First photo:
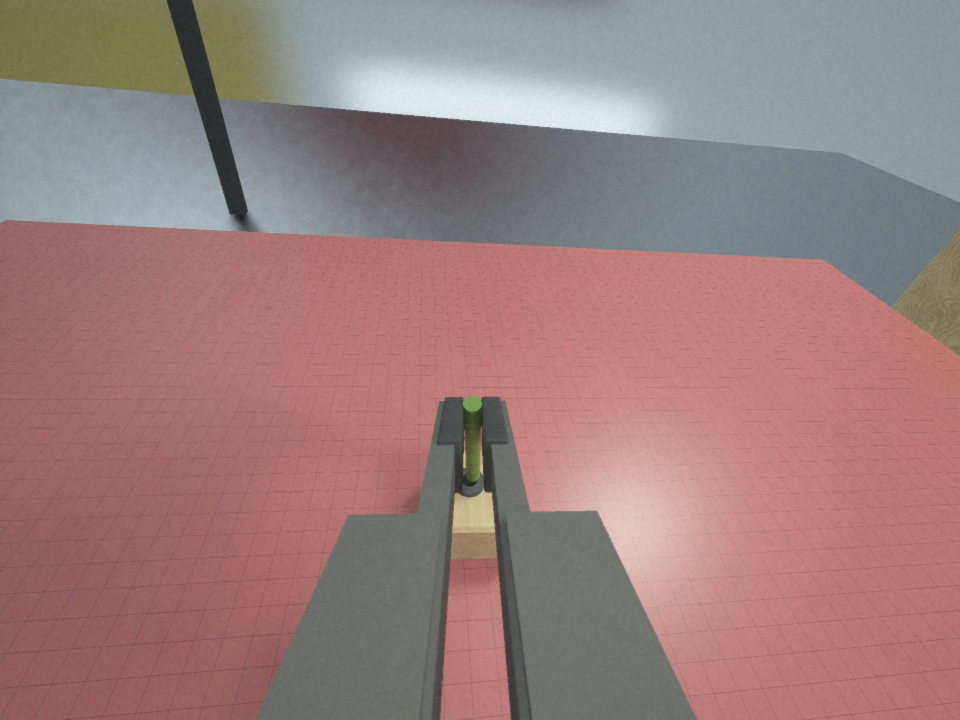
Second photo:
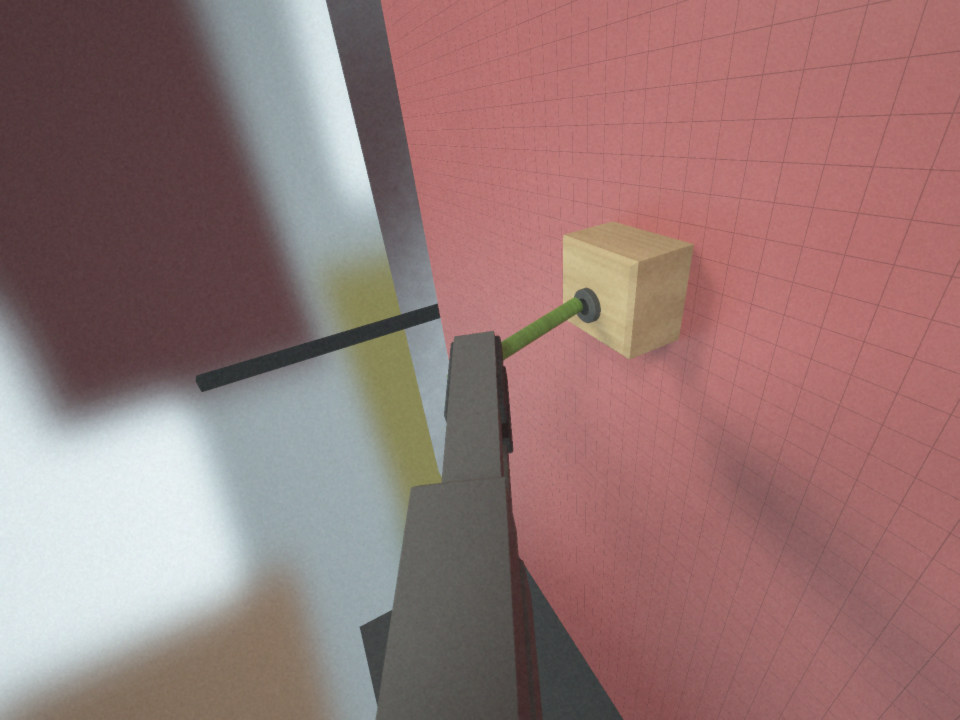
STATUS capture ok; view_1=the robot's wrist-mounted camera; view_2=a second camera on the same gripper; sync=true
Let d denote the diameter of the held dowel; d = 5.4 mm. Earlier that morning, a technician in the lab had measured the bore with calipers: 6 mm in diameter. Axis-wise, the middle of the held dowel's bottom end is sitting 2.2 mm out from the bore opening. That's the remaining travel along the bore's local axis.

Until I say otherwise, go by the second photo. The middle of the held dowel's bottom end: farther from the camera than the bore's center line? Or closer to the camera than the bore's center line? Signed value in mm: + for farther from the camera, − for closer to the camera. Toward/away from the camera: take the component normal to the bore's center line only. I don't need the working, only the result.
-0.1
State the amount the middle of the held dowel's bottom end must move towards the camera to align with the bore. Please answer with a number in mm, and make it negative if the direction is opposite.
-0.1
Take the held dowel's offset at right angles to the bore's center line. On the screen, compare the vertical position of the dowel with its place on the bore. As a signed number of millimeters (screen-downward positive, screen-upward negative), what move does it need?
+1.4 mm
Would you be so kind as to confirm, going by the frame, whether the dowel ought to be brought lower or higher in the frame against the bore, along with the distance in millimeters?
Lower, 1.4 mm
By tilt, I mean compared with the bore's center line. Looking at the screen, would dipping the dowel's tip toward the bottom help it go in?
Yes
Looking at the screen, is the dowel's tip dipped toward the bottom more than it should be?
No
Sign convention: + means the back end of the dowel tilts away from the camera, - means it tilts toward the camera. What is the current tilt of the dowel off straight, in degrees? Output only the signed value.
-6.5
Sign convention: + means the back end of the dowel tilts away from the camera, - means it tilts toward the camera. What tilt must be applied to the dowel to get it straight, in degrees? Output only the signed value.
+6.5
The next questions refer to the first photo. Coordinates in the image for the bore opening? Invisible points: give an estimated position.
(469, 479)
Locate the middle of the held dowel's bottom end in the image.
(473, 475)
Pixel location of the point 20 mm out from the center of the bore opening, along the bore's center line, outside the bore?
(474, 447)
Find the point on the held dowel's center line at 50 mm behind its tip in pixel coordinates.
(472, 407)
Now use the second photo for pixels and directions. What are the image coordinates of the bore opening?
(583, 306)
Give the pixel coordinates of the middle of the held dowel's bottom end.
(576, 304)
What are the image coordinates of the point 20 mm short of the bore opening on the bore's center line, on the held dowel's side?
(532, 324)
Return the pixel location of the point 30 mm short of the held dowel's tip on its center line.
(510, 346)
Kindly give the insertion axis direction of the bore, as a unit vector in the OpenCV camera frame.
[0.89, -0.32, 0.31]
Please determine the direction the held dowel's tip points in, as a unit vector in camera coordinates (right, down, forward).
[0.78, -0.48, 0.40]
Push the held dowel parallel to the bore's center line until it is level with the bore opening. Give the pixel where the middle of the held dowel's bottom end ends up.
(582, 302)
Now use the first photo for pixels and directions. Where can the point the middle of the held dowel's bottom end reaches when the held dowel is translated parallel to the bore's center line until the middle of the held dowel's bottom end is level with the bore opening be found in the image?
(472, 478)
